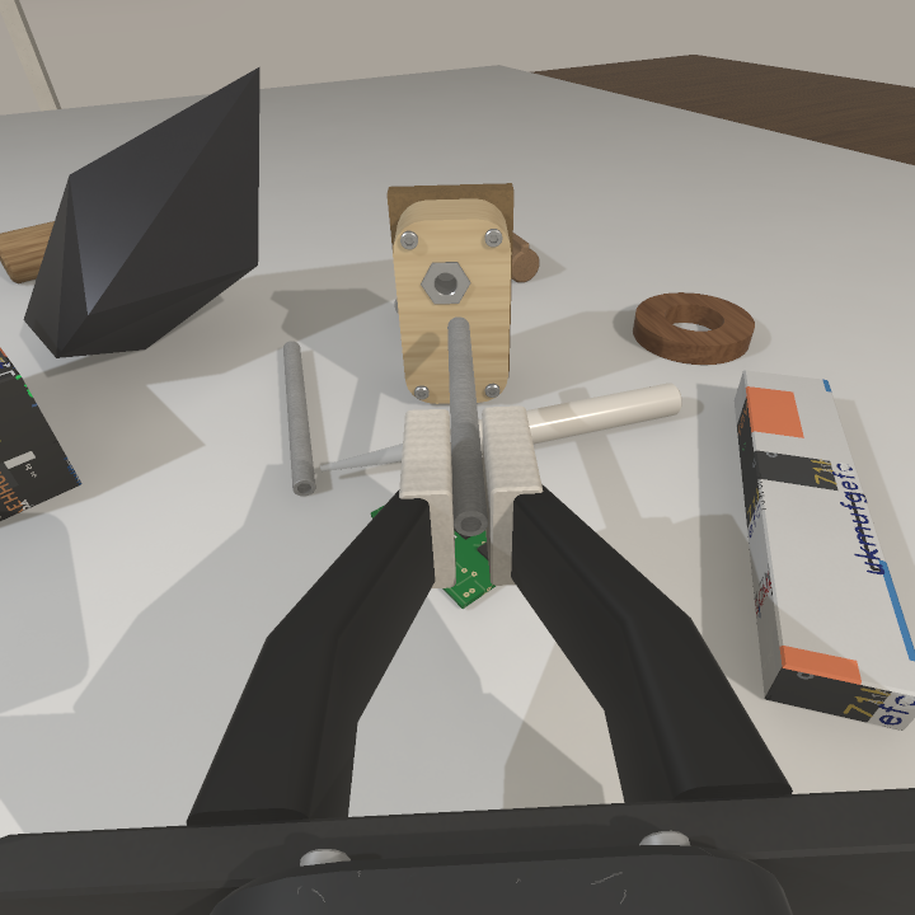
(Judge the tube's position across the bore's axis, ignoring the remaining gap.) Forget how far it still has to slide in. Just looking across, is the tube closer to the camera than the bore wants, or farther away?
farther away
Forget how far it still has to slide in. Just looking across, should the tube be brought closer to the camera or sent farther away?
closer
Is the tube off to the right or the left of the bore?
It's off to the right.
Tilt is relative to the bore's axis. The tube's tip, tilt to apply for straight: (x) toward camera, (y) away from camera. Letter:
x
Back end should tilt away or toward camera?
away
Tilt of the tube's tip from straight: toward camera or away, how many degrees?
Away, 2°
